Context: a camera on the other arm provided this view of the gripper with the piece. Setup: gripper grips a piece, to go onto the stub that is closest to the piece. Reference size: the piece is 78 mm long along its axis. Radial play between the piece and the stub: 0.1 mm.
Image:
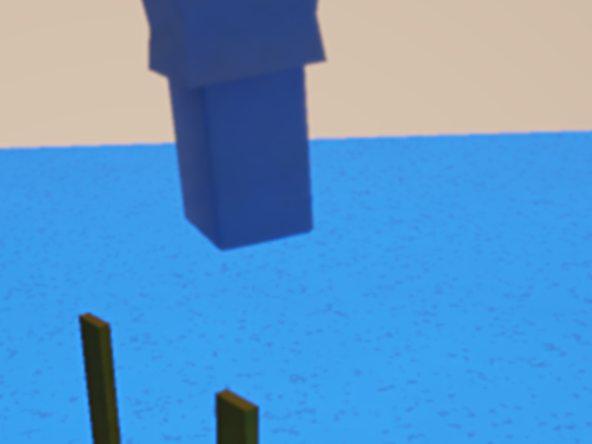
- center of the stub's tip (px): (236, 399)
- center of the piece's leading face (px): (245, 225)
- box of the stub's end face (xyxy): [214, 388, 259, 410]
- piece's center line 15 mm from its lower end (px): (234, 99)
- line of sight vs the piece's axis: 74 degrees
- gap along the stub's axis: 25 mm
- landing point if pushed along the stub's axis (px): (247, 403)

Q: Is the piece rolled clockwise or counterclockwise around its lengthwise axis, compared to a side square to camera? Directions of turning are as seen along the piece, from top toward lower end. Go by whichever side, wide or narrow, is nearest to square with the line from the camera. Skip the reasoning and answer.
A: counterclockwise

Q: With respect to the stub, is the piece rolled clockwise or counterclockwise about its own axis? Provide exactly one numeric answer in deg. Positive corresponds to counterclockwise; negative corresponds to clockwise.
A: -19

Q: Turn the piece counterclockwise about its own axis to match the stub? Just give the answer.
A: yes

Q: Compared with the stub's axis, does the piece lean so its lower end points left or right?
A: right

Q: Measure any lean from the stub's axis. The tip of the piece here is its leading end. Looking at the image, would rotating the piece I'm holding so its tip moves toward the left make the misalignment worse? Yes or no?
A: No

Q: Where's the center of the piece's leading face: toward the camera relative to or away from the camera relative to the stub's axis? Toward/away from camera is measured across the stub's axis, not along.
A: toward
